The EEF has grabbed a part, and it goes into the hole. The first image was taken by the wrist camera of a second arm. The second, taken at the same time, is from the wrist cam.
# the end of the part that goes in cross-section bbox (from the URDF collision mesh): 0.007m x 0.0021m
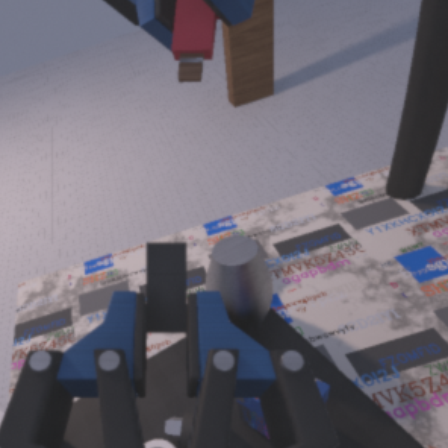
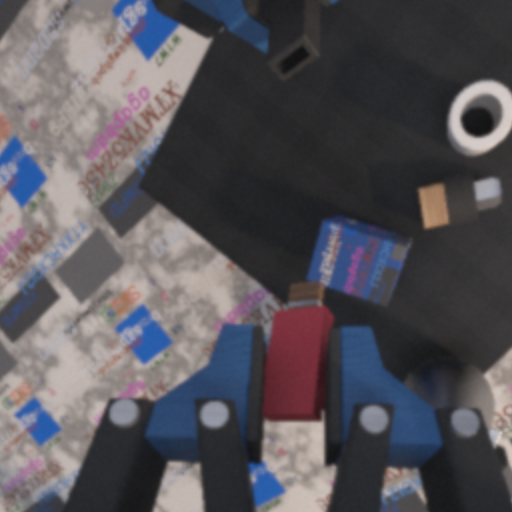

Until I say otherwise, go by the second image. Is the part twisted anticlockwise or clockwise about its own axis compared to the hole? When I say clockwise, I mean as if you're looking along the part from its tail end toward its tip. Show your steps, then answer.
Across its tip, its midline runs from (292, 286) to (322, 282)
Matched to the hole, that would run from (294, 288) to (320, 280)
So it's rolled about 14° clockwise
=> clockwise
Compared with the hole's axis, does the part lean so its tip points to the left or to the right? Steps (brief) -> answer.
Tip at (307, 284)
30 mm back along its center line: (290, 417)
If it were straight, that would be at (304, 415)
The difference has a component of 14.4 px to the left
At about 5.18 px/mm, that's 14.4 / 5.18 = 2.8 mm
Its tail end leans asin(2.8 / 30) = 5° that way, so its tip points to the right
=> right
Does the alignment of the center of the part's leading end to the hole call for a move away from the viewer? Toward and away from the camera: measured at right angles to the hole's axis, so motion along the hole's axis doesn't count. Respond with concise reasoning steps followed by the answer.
The second image: tip at (307, 284), hole at (292, 60)
The first image: tip at (189, 80), hole at (166, 243)
Let g be the gap along the axis, d the offset away from the second image's camera, and s the offset to the right in the second image
s ≈ 4.7 mm
In the second image it looks 41.1 mm out along the axis: 0.54 g + 0.84 d - 0.03 s = 41.1
In the first image it looks 47.5 mm out along the axis: 0.99 g - 0.08 d - 0.07 s = 47.5
Solving: g = 49.7 mm, d = 17.1 mm
=> no
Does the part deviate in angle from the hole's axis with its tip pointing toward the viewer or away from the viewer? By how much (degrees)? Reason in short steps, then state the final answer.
If it were straight, the part would be seen about 55° from end-on
It's seen about 59° from end-on
Its tail end leans 59 - 55 = 4° away from the viewer, so its tip points toward the viewer
=> 4 degrees toward
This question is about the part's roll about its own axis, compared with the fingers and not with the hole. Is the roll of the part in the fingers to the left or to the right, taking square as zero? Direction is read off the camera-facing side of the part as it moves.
left
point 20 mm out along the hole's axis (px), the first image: (166, 165)
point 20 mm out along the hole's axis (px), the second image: (290, 121)
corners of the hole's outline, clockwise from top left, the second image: (275, 65), (302, 44), (310, 55), (283, 75)
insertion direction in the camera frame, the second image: [0.03, -0.91, 0.42]
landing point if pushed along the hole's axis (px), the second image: (310, 125)
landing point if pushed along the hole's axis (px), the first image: (188, 248)
